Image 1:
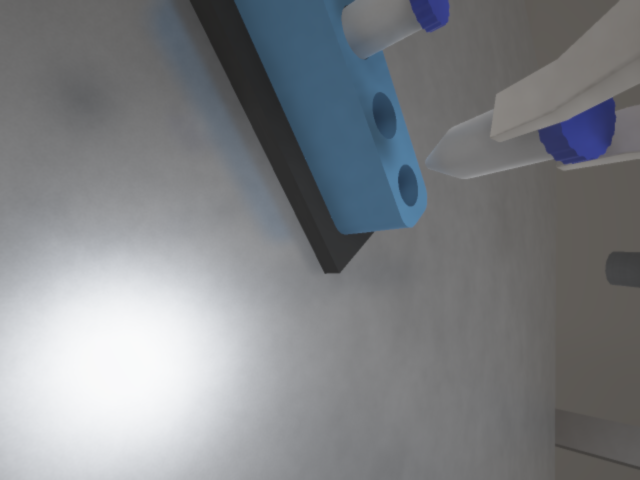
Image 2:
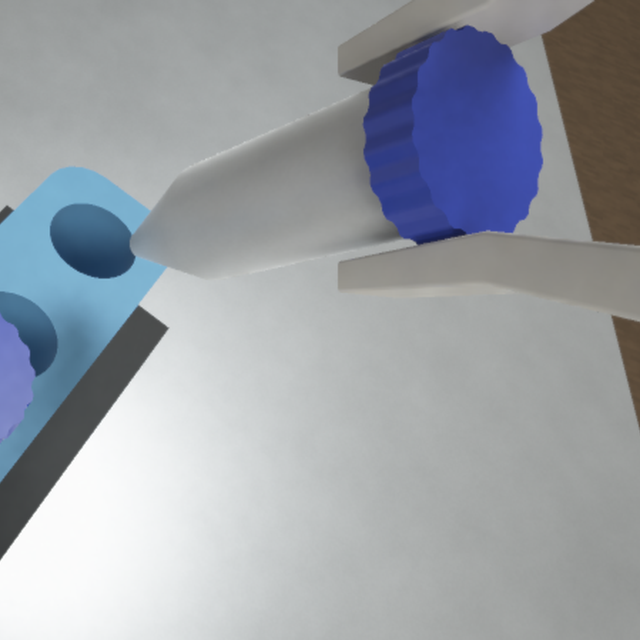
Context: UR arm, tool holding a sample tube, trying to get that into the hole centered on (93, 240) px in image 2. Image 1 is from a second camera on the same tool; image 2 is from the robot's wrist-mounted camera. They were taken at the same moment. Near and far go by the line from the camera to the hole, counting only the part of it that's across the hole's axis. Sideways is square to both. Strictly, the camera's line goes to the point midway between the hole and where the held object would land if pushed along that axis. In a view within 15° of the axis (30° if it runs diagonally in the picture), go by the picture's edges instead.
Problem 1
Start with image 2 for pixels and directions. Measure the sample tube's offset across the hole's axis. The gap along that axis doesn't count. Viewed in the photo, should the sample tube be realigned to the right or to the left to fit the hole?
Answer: Left
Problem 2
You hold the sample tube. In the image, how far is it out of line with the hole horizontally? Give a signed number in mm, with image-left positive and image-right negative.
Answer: -9.0 mm
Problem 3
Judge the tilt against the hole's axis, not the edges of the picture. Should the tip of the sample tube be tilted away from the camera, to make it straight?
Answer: No
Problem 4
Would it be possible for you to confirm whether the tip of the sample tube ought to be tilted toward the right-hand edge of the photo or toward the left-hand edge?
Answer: It ought to be tilted toward the right-hand edge.
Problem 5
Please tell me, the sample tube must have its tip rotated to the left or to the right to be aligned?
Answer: To the right.
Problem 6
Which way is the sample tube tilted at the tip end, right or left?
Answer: Left
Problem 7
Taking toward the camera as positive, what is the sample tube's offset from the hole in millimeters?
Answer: 12.7 mm
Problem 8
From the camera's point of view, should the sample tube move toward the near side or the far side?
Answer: Toward the far side.
